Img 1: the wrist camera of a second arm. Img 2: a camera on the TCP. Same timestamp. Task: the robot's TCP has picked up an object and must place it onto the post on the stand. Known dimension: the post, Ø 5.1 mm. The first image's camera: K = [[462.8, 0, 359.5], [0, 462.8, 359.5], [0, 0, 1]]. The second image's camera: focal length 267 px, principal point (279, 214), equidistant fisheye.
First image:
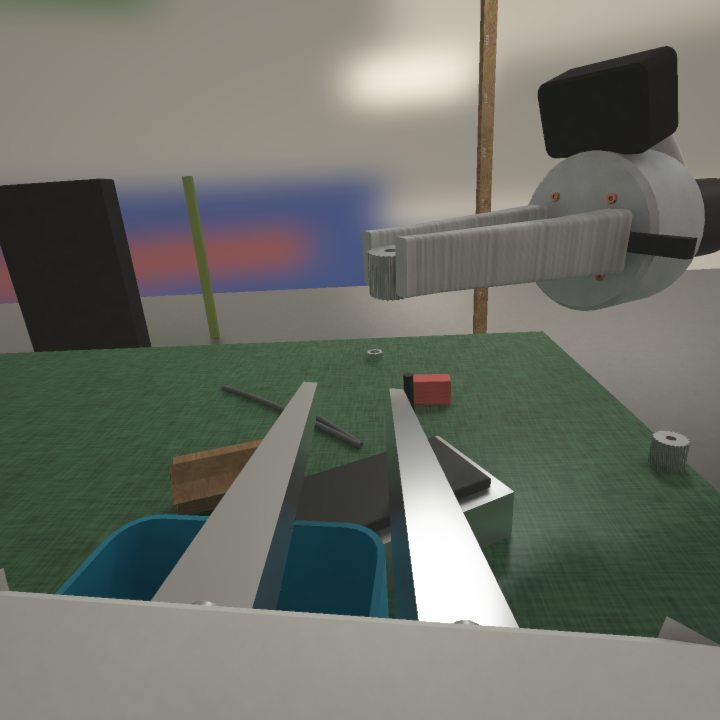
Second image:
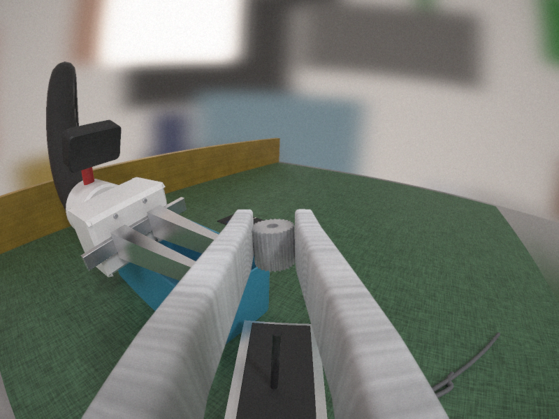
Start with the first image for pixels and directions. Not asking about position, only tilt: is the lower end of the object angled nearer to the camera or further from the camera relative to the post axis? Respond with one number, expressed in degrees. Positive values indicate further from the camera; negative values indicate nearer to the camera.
+7
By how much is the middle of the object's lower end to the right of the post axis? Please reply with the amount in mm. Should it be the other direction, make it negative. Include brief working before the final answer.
Lower end at (392, 292), post at (408, 374)
Gap along the axis ≈ 42.0 mm
Pushed straight on, it lands at (395, 380)
Its miss has a component of 12.9 px to the left
Scale that way ≈ 2.08 px/mm
Offset = 12.9 / 2.08 = 6.2 mm
=> -6.2
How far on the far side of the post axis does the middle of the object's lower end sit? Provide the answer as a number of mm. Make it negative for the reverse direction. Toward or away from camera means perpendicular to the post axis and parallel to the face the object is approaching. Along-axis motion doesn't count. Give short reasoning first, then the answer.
The first image: lower end at (392, 292), post at (408, 374)
The second image: lower end at (275, 261), post at (276, 333)
Let g be the gap along the axis, d the offset away from the first image's camera, and s the offset to the right in the first image
s ≈ -6.2 mm
In the first image it looks 36.4 mm out along the axis: 0.93 g + 0.38 d + 0.01 s = 36.4
In the second image it looks -2.6 mm across the axis (right is positive): 0.86 d - 0.5 s = -2.6
Solving: g = 41.9 mm, d = -6.6 mm
=> -6.6
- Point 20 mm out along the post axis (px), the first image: (407, 335)
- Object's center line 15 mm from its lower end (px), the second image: (273, 233)
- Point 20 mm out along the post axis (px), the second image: (278, 306)
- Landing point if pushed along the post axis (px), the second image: (272, 322)
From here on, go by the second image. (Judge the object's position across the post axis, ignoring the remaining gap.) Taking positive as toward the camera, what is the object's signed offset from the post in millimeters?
-8.7 mm
